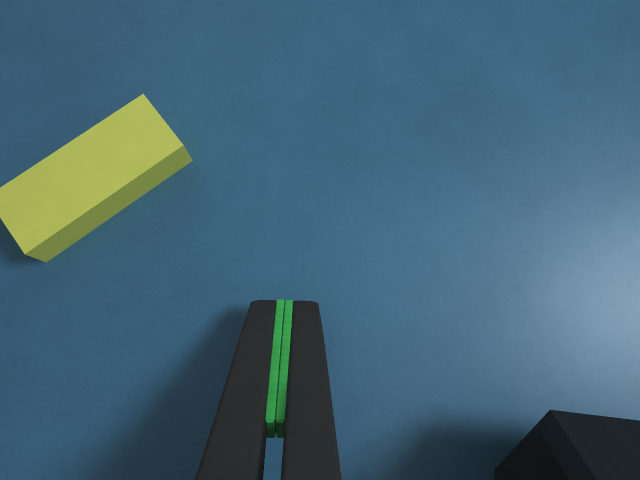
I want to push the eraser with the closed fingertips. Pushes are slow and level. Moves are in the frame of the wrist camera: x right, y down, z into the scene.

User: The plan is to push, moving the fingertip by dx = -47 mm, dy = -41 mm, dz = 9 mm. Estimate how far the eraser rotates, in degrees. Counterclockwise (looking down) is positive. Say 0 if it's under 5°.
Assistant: 23
